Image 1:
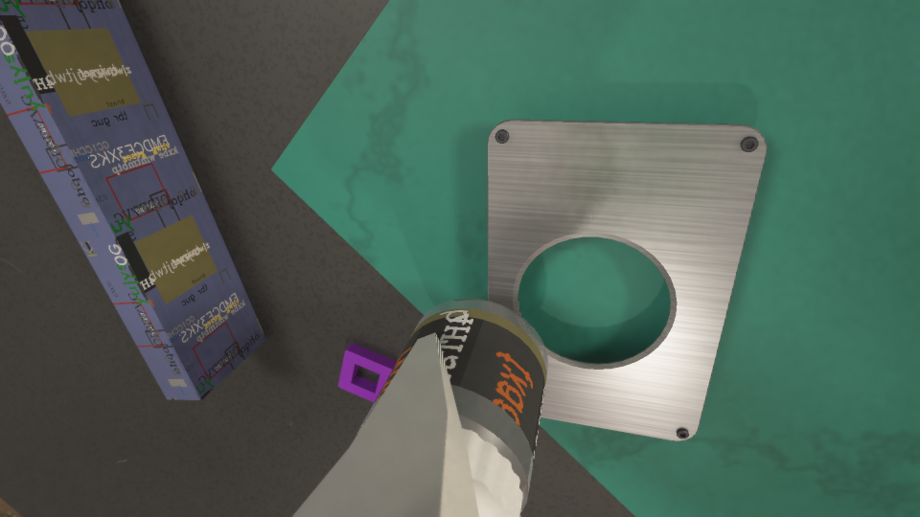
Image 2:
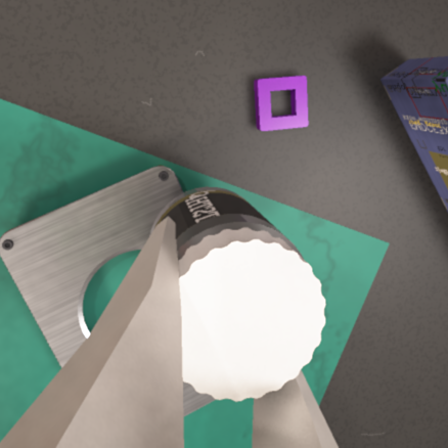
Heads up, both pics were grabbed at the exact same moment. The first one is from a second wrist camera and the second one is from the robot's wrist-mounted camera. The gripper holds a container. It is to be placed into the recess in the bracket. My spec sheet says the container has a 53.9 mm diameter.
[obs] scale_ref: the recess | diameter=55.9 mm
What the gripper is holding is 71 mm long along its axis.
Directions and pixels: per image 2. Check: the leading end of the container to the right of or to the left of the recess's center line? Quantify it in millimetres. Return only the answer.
right, 37.4 mm
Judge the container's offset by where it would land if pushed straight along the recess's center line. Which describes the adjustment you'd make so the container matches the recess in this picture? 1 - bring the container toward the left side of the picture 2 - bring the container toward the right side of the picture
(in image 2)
1
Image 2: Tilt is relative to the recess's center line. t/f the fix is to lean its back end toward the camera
false
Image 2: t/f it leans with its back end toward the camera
true
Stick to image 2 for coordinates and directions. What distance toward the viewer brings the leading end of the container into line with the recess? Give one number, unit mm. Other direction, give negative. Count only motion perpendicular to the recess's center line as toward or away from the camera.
-25.2
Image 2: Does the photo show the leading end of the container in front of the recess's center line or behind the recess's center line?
in front
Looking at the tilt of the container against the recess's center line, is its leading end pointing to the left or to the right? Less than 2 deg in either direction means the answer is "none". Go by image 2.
none
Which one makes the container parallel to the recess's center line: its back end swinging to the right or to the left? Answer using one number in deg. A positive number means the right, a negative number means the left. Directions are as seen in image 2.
1
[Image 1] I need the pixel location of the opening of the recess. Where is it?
[590, 305]
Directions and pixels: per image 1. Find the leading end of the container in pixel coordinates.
[479, 353]
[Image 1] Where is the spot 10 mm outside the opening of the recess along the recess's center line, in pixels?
[589, 319]
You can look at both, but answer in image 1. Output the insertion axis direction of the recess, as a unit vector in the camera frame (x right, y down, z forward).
[0.27, -0.43, 0.86]
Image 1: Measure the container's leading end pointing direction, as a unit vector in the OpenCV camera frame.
[0.25, -0.47, 0.84]
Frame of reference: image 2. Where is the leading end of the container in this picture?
[206, 242]
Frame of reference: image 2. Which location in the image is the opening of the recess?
[141, 304]
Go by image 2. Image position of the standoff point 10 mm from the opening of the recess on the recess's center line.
[142, 315]
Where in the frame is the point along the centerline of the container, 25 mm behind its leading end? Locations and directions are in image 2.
[217, 263]
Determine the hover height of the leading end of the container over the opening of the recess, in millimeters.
12.5 mm
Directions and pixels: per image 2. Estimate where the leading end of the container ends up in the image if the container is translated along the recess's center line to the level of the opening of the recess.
[201, 233]
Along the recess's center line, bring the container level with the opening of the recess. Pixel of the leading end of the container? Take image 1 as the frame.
[486, 335]
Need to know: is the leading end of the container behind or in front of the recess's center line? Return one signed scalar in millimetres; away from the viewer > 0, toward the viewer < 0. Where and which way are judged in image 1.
26.6
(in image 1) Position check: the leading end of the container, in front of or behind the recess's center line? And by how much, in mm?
behind, 26.6 mm
